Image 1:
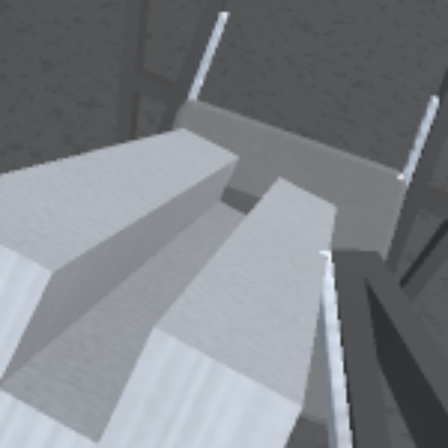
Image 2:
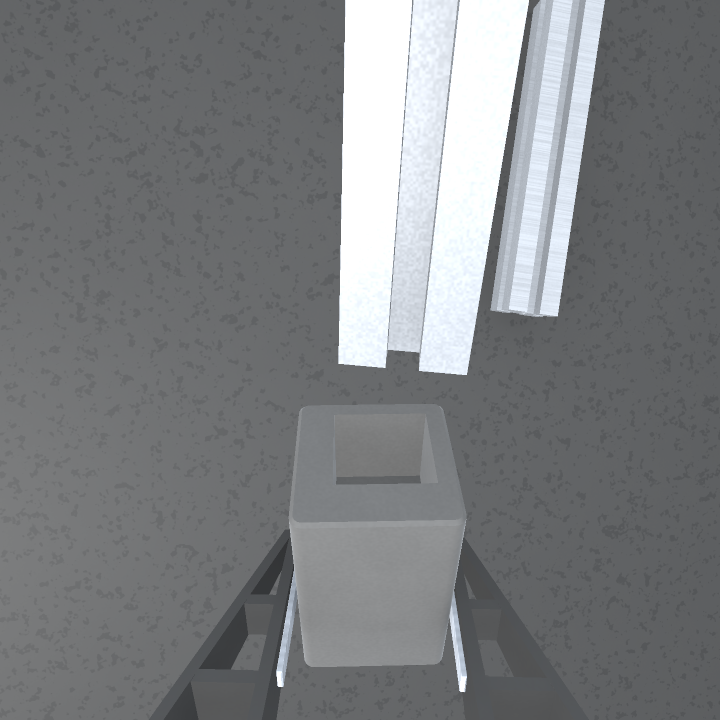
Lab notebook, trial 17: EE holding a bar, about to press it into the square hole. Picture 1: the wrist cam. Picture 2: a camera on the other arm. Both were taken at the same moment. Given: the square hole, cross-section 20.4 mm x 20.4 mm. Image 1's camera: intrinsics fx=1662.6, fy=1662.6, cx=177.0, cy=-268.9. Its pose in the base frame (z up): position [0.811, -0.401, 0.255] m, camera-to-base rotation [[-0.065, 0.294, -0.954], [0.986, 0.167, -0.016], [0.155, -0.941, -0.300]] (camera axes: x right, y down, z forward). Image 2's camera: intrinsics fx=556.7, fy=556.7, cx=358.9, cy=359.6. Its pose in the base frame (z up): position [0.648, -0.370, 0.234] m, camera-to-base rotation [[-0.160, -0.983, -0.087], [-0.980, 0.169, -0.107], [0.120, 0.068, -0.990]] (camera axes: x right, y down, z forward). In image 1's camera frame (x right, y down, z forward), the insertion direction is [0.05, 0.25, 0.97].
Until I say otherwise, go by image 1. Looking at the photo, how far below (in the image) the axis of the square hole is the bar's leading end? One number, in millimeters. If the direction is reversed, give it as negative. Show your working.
Tip at (222, 246), square hole at (237, 273)
Gap along the axis ≈ 29.6 mm
Pushed straight in, it lands at (227, 236)
Its miss has a component of 37.2 px up in the image
Scale that way ≈ 7.83 px/mm
Offset = 37.2 / 7.83 = 4.8 mm
So: -4.8

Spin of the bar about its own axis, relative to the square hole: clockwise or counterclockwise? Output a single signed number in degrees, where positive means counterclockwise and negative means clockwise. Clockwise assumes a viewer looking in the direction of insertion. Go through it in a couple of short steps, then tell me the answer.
Across its tip, its midline runs from (146, 206) to (299, 286)
Matched to the square hole, that would run from (142, 216) to (304, 275)
So it's rolled about 7° clockwise
So: -7

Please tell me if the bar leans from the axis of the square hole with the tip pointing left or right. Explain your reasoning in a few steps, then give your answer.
Tip at (222, 246)
50 mm back along its center line: (177, 300)
If it were straight, that would be at (208, 271)
The difference has a component of 31.6 px left
At about 11.38 px/mm, that's 31.6 / 11.38 = 2.8 mm
Its tail end leans asin(2.8 / 50) = 3° that way, so its tip points right
So: right

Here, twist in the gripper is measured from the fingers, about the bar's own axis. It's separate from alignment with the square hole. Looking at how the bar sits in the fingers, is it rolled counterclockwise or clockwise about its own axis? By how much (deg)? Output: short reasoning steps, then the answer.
Across its tip, its midline runs from (146, 206) to (299, 286)
Square in the fingers, that would run from (137, 243) to (308, 248)
So it's rolled about 25° clockwise
So: 25° clockwise

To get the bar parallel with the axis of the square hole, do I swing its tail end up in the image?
yes
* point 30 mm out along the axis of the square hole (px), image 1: (233, 289)
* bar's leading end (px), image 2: (404, 338)
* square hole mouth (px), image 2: (382, 446)
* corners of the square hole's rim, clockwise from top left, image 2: (334, 414), (425, 413), (438, 483), (332, 484)
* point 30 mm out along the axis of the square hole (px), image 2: (386, 323)
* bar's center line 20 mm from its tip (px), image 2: (415, 223)
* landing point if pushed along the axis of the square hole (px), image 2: (397, 460)

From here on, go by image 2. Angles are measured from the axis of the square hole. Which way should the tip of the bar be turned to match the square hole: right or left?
Right

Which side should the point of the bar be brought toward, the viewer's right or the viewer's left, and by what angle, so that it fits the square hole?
The viewer's right, 2°

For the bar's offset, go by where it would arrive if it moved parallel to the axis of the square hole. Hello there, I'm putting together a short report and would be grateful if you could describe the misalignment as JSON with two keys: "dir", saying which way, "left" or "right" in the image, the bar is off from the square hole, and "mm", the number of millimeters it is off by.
{"dir": "right", "mm": 3.2}

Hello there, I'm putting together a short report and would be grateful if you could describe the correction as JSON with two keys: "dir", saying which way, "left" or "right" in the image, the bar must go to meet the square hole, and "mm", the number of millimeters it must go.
{"dir": "left", "mm": 3.2}
